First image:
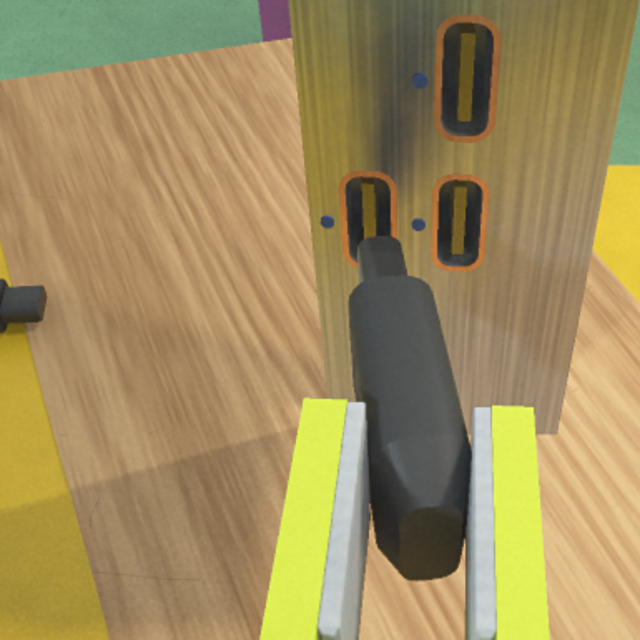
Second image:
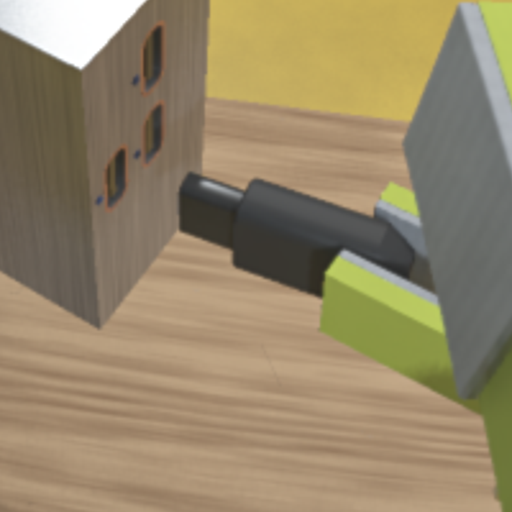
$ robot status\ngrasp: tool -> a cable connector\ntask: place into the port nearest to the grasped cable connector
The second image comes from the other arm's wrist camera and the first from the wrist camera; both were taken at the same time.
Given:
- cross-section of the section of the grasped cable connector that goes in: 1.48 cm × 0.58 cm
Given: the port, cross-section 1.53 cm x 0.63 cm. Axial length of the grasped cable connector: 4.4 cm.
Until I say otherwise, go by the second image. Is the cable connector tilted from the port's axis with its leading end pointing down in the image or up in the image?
Down
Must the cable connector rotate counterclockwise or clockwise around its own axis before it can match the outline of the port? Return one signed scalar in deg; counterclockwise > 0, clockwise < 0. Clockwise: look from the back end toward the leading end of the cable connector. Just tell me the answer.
0
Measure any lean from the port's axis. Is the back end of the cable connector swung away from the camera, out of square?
Yes
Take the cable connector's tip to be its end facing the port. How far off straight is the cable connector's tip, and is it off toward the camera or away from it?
3°, toward the camera
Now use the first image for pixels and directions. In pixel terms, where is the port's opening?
(369, 222)
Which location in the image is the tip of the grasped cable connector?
(380, 281)
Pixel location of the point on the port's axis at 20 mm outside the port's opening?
(364, 314)
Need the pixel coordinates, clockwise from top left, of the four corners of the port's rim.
(344, 175), (390, 177), (391, 264), (349, 263)
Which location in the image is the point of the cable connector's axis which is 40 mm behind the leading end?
(424, 512)
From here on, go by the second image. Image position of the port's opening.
(116, 178)
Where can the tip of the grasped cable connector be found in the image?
(184, 201)
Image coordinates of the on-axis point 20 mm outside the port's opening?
(204, 225)
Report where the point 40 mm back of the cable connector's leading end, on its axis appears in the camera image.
(384, 271)
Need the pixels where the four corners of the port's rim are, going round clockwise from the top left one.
(124, 143), (126, 191), (108, 212), (105, 165)
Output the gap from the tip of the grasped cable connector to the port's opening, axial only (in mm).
14.2 mm
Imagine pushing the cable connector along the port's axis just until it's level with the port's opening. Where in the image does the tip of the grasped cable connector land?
(121, 169)
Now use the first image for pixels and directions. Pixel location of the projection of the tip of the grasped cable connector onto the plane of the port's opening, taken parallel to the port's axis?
(382, 217)
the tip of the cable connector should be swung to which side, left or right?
right
